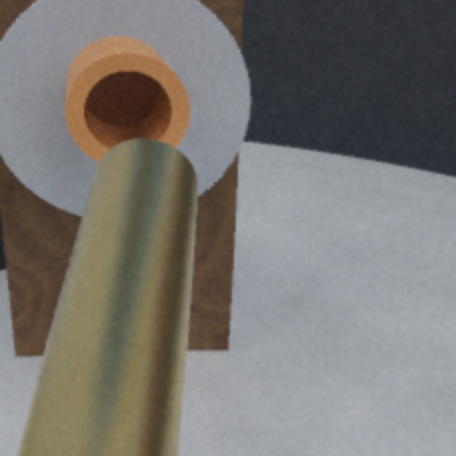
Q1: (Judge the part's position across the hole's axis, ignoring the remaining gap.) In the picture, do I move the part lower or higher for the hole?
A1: Move it higher in the picture.
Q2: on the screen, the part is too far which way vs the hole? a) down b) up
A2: a
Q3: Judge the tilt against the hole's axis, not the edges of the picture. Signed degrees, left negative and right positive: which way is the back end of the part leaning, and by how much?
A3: -8.4°
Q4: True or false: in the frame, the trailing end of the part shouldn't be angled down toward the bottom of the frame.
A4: True
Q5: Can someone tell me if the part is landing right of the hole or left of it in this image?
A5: It's landing right of it.
